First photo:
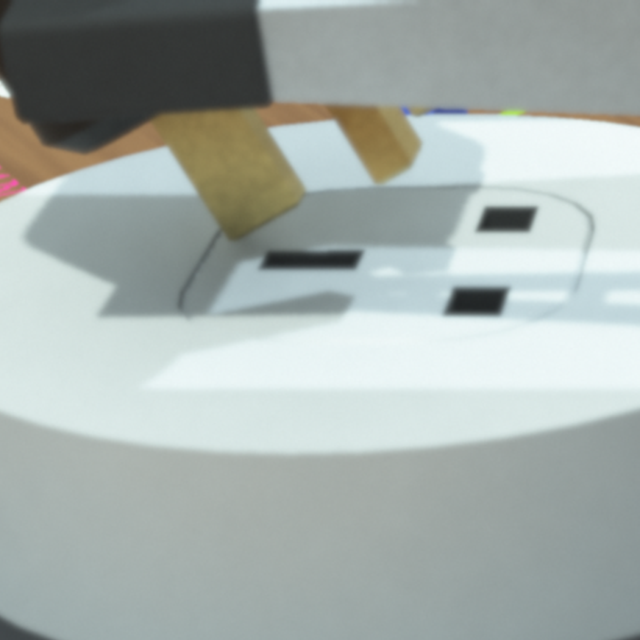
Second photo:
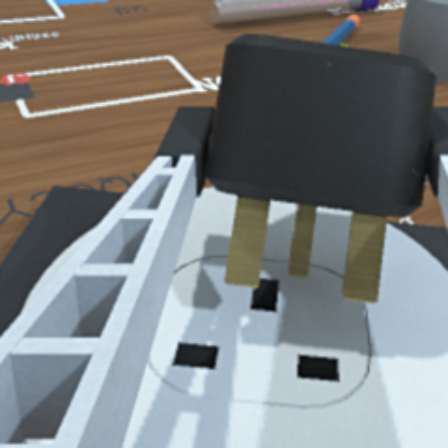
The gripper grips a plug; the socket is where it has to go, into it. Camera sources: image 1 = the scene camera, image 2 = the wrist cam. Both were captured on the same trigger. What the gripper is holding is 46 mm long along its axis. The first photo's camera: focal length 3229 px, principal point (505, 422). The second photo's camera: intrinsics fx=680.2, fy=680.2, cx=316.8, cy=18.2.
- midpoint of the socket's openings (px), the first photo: (391, 259)
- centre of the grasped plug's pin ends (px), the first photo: (335, 181)
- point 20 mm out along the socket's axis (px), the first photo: (376, 51)
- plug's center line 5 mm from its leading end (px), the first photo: (307, 137)
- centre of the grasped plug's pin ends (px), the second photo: (298, 281)
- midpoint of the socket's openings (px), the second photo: (262, 322)
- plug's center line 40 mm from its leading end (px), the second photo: (325, 81)
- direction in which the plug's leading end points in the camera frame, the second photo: [-0.14, 0.98, -0.17]
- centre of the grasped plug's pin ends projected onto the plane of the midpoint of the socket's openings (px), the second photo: (295, 303)
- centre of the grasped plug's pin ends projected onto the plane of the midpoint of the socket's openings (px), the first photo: (340, 237)
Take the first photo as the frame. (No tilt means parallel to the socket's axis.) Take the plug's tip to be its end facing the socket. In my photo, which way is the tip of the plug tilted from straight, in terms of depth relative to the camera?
Toward the camera
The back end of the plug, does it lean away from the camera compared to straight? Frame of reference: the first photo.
Yes
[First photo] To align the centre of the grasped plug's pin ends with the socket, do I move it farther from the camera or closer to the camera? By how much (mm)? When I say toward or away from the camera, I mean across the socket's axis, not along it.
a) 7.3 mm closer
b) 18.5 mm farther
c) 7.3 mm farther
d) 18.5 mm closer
a
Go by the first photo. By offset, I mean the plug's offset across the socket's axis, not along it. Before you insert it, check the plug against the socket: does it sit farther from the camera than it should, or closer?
Farther
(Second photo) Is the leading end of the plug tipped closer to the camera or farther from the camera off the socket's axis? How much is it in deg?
closer, 29 degrees
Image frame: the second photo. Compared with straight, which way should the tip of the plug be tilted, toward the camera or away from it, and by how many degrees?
Away from the camera, 29°
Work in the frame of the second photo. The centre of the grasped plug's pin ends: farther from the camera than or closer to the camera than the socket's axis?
farther
